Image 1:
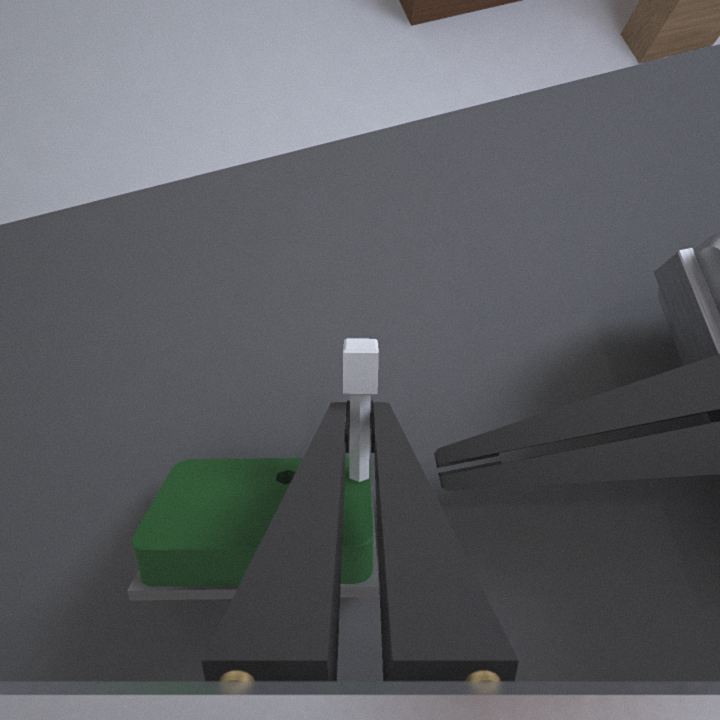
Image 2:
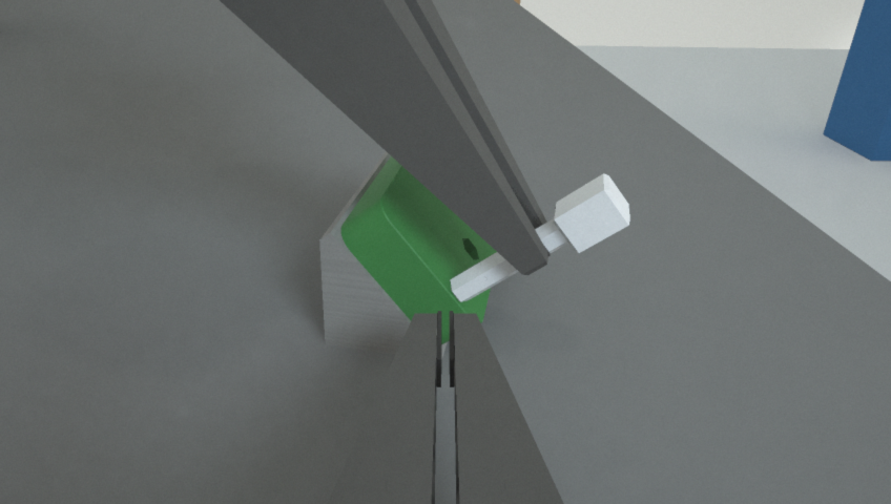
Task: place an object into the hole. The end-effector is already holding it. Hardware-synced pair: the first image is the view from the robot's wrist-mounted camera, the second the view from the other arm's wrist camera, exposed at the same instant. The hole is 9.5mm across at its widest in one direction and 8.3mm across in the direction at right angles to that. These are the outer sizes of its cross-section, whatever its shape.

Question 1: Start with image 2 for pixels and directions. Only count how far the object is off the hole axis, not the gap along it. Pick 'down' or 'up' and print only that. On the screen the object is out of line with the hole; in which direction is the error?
down

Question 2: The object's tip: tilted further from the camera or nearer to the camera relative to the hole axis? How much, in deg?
further, 0.6°

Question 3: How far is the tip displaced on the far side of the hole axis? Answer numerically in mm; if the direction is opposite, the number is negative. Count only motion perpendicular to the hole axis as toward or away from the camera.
-27

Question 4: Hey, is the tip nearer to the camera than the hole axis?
yes
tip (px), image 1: (359, 476)
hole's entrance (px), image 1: (286, 477)
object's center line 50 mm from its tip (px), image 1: (360, 359)
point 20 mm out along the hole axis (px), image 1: (283, 433)
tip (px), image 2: (457, 291)
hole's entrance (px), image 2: (470, 248)
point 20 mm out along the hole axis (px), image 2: (519, 219)
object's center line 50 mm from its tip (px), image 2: (600, 207)
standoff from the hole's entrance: 0 mm
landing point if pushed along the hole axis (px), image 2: (456, 291)
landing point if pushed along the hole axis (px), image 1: (359, 476)
